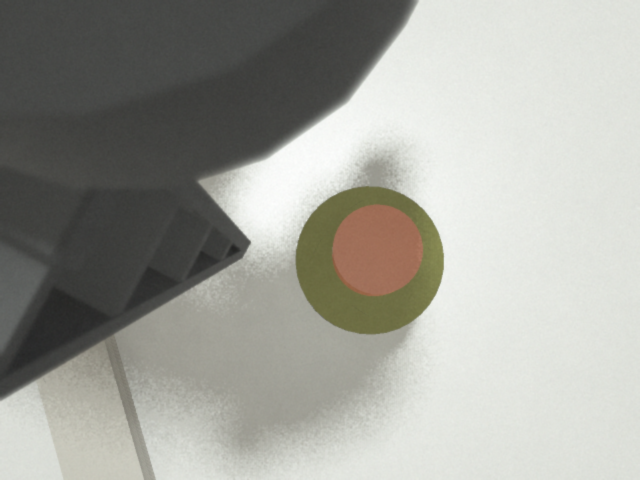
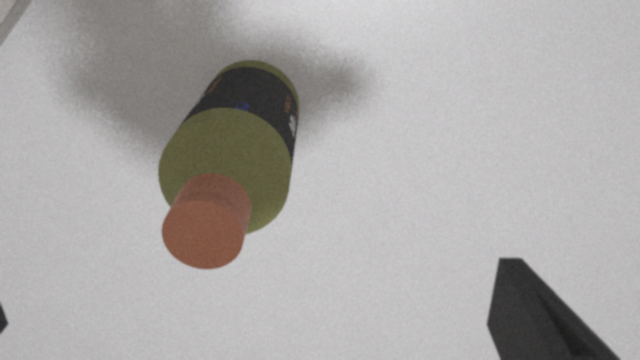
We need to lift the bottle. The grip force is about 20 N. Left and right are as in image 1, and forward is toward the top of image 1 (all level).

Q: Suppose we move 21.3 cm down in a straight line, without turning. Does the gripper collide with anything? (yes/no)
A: yes
